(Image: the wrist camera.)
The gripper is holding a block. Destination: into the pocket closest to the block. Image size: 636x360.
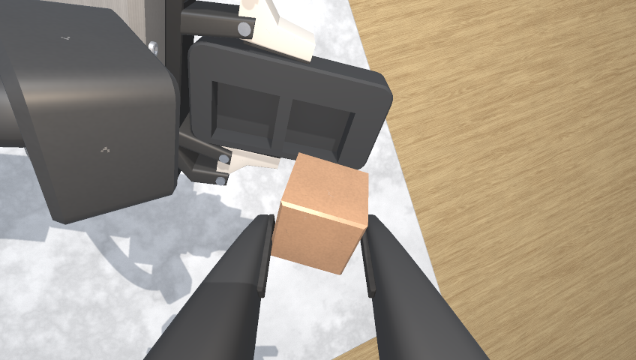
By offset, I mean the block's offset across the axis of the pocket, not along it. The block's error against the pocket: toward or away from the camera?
Away

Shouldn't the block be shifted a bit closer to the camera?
Yes

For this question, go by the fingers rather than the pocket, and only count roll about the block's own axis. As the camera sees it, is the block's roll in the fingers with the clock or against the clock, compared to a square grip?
with the clock

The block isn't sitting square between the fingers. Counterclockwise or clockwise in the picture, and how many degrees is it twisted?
Clockwise, 14°

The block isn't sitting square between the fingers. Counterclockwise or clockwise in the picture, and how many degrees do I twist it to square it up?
Counterclockwise, 14°

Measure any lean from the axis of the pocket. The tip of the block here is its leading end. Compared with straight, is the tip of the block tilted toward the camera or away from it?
The tip is tilted 2° away from the camera.

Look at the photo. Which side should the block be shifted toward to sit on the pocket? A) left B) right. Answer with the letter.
A

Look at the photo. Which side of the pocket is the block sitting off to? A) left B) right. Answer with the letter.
B

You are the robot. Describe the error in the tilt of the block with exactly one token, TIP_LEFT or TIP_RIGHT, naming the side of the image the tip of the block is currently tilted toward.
TIP_RIGHT

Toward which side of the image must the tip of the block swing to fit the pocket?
Left

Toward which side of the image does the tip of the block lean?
Right
